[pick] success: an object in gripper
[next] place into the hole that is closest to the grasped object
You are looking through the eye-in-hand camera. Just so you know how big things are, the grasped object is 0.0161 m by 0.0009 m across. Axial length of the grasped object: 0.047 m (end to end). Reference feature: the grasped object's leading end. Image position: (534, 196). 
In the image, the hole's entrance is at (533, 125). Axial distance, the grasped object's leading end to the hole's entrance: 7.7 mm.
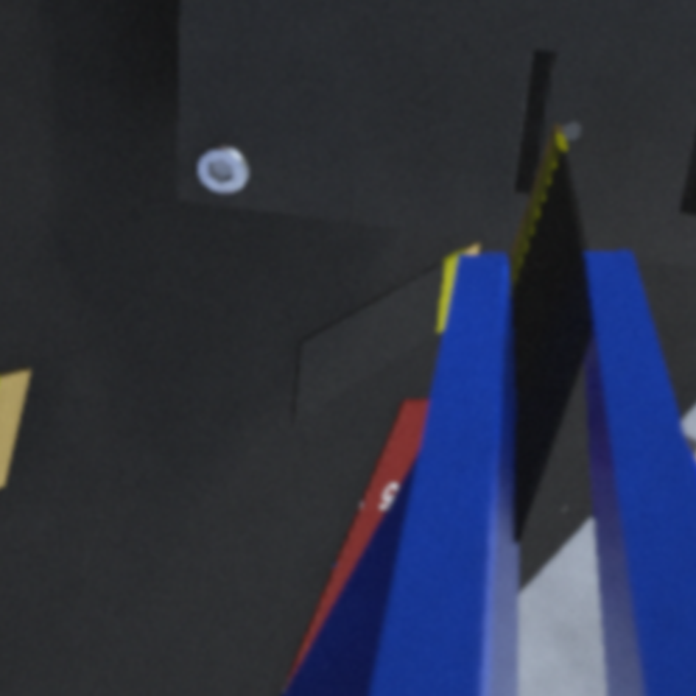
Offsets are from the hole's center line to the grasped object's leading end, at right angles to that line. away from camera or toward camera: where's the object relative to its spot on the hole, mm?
away from camera, 4.5 mm

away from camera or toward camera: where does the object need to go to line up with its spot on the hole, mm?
toward camera, 4.5 mm

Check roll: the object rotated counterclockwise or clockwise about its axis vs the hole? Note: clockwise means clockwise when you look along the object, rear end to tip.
clockwise

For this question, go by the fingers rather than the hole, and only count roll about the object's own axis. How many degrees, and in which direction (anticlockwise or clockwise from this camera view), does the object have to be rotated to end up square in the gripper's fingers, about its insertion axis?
20°, anticlockwise

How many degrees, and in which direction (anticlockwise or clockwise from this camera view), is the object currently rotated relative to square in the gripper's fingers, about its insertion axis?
20°, clockwise

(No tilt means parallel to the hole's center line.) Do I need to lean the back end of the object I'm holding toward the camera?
No.

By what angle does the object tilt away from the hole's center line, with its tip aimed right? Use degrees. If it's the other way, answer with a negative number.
-1
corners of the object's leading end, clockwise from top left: (553, 123), (562, 126), (514, 268), (506, 265)
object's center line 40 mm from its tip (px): (550, 375)
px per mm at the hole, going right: 9.2
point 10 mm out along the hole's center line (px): (533, 168)
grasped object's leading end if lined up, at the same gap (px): (533, 157)
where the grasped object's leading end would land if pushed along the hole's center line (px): (533, 162)
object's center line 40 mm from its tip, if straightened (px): (537, 483)
